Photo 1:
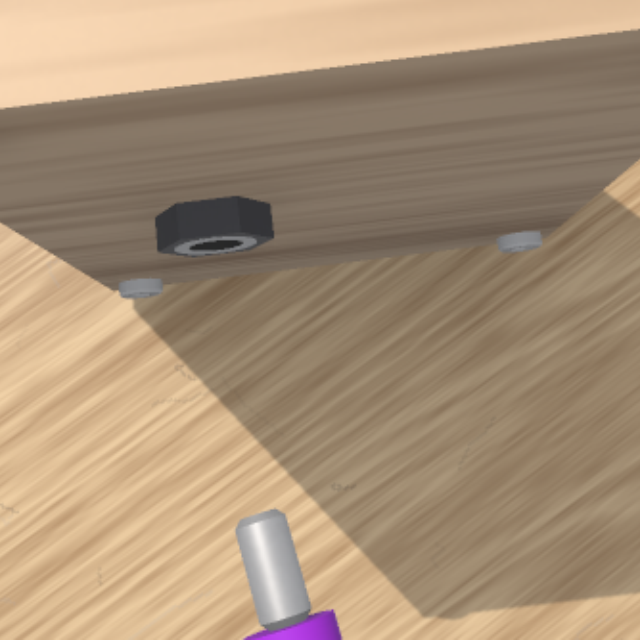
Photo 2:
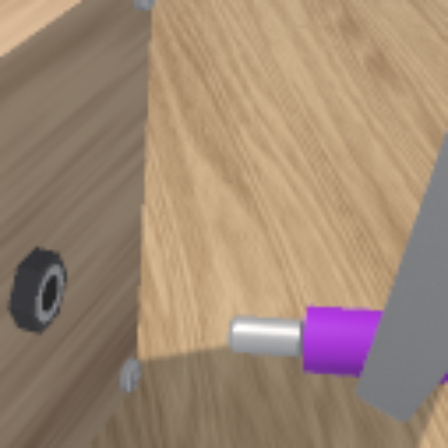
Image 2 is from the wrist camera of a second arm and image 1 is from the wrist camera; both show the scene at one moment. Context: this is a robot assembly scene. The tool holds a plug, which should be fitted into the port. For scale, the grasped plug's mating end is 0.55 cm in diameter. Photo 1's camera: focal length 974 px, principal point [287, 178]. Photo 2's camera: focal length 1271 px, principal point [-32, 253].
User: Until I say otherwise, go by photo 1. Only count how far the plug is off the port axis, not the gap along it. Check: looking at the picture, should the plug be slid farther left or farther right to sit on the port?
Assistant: Farther left

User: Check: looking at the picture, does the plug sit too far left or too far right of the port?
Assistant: Too far right

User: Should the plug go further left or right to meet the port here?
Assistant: left

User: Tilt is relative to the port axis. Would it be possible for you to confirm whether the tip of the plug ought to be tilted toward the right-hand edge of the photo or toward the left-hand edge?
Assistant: It ought to be tilted toward the right-hand edge.

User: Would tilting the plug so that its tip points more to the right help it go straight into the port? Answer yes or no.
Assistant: yes

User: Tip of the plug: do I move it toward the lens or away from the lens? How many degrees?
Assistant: Toward the lens, 7°

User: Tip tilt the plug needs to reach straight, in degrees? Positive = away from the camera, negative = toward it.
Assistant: -7°

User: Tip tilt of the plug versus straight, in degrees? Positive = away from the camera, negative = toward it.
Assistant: +7°
